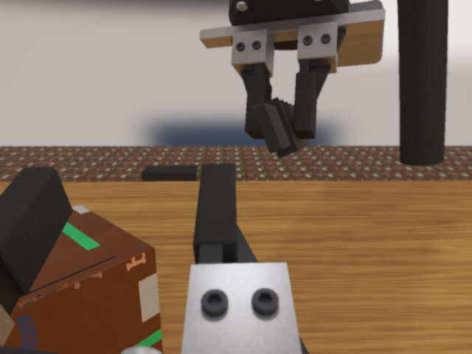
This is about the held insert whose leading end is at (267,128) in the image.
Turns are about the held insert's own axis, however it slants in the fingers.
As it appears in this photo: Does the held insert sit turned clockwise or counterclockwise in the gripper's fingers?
Counterclockwise
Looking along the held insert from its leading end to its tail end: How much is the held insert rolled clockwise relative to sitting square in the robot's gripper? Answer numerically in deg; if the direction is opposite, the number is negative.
-21
